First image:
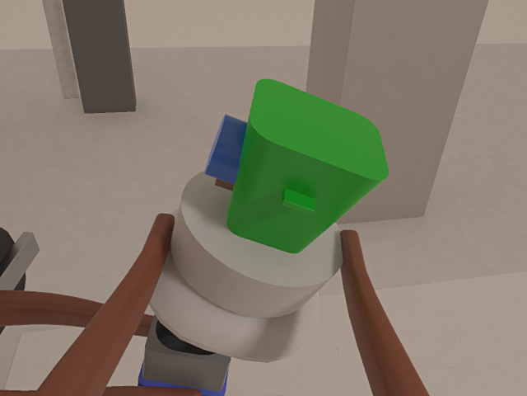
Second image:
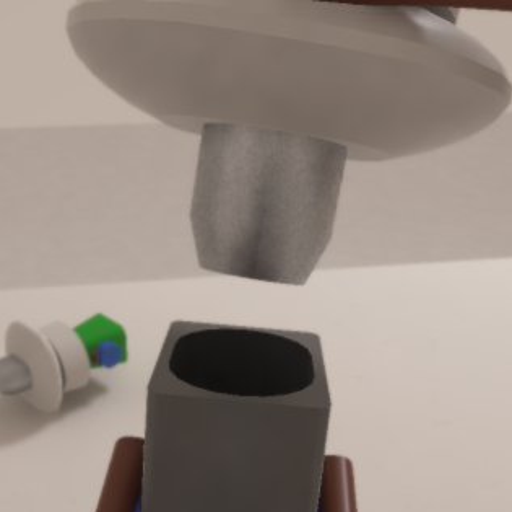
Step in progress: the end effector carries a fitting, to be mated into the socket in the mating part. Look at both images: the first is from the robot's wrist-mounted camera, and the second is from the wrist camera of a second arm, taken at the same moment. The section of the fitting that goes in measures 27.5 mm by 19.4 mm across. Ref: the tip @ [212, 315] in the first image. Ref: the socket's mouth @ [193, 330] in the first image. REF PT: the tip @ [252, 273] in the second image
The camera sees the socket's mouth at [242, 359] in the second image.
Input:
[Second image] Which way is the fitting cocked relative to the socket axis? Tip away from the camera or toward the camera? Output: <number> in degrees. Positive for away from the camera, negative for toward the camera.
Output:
-10

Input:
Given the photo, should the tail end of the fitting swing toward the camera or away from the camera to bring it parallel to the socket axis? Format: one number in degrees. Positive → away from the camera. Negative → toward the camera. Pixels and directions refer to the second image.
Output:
-10

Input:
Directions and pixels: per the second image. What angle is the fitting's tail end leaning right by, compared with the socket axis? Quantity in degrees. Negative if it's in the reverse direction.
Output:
4

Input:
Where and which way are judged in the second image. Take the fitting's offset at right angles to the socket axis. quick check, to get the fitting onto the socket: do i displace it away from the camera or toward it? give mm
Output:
toward the camera, 6 mm

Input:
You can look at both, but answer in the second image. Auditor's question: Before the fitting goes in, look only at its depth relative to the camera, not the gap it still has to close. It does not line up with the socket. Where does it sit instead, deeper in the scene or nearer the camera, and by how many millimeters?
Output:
Deeper in the scene, 6 mm

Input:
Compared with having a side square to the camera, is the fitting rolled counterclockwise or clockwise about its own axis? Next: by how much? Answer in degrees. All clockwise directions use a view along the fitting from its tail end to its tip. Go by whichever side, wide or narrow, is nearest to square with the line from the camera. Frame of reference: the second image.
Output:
Counterclockwise, 1 deg

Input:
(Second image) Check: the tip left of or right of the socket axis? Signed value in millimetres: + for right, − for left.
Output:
0

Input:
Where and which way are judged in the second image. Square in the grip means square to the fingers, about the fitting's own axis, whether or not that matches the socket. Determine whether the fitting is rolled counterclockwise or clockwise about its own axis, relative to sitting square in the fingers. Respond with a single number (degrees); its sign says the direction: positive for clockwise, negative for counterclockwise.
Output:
1
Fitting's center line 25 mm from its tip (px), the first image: [235, 276]
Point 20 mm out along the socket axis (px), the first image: [199, 295]
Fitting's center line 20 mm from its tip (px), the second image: [276, 128]
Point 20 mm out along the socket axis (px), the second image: [255, 214]
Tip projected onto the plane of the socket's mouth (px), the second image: [245, 345]
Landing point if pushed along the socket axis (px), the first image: [208, 333]

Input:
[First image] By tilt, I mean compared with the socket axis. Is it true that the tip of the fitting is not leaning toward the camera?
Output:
Yes

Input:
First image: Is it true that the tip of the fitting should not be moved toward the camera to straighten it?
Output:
No
